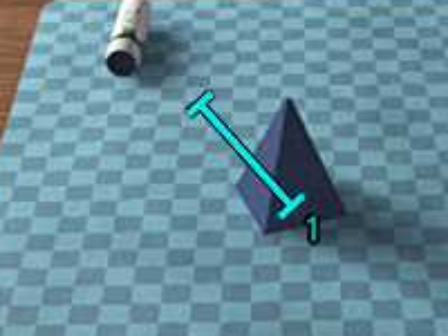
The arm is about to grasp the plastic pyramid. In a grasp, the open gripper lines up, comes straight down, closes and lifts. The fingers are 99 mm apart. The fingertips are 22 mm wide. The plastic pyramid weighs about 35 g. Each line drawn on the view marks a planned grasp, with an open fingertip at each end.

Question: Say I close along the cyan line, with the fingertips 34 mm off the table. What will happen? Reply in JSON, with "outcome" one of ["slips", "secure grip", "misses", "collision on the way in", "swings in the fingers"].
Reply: {"outcome": "misses"}
